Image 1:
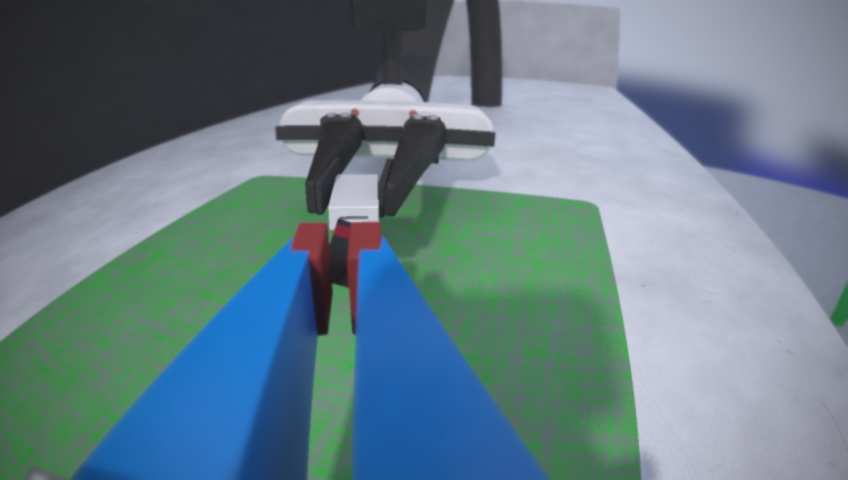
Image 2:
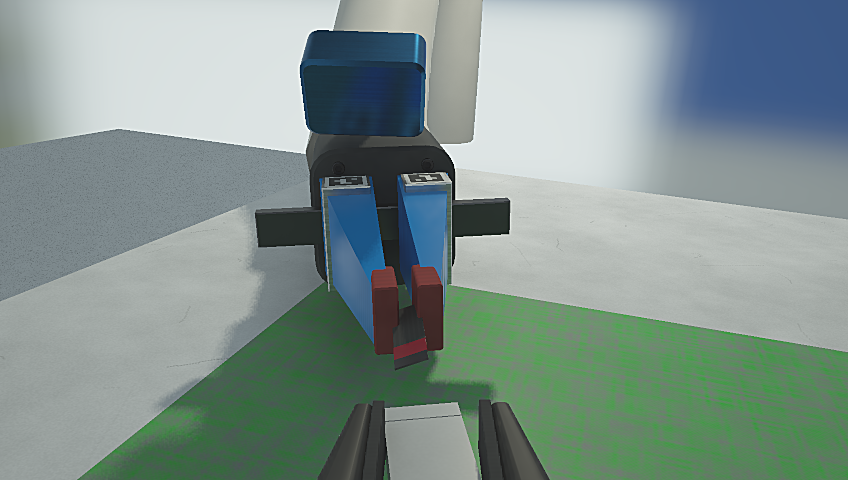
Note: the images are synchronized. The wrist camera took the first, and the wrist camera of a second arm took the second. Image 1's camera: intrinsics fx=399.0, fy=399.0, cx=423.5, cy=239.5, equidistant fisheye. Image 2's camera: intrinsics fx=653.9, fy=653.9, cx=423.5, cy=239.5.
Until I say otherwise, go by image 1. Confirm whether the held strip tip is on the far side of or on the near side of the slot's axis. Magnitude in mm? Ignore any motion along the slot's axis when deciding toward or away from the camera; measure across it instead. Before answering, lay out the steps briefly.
Image 1: tip at [351, 223], slot at [353, 218]
Image 2: tip at [411, 364], slot at [420, 420]
Let g be the gap along the axis, d the offset away from image 1's camera, and s the offset to the right in image 1
s ≈ -0.5 mm
In image 1 it looks 1.3 mm out along the axis: 0.41 g + 0.91 d = 1.3
In image 2 it looks 12.8 mm out along the axis: 0.57 g - 0.82 d + 0.03 s = 12.8
Solving: g = 14.9 mm, d = -5.3 mm
So: near side, 5.3 mm
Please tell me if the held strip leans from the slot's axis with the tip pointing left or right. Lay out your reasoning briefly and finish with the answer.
Tip at [351, 223]
30 mm back along its center line: [338, 282]
If it were straight, that would be at [346, 282]
The difference has a component of 7.8 px left
At about 4.71 px/mm, that's 7.8 / 4.71 = 1.7 mm
Its rear end leans asin(1.7 / 30) = 3° that way, so its tip points right
So: right
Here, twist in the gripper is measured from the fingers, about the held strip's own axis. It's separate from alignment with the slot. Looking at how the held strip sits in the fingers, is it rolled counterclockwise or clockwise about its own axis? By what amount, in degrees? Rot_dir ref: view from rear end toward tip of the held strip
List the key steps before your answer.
Across its tip, its midline runs from [337, 218] to [365, 227]
Square in the fingers, that would run from [337, 222] to [366, 223]
So it's rolled about 18° clockwise
So: clockwise, 18 deg
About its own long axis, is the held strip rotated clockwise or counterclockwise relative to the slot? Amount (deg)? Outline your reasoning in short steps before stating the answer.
Across its tip, its midline runs from [337, 218] to [365, 227]
Matched to the slot, that would run from [337, 222] to [366, 223]
So it's rolled about 18° clockwise
So: clockwise, 18 deg
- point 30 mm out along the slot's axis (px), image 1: [349, 267]
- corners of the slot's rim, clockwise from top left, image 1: [339, 217], [367, 216], [367, 220], [340, 220]
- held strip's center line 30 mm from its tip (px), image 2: [406, 309]
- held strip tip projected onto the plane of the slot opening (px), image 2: [419, 399]
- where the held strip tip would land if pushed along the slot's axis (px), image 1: [353, 203]
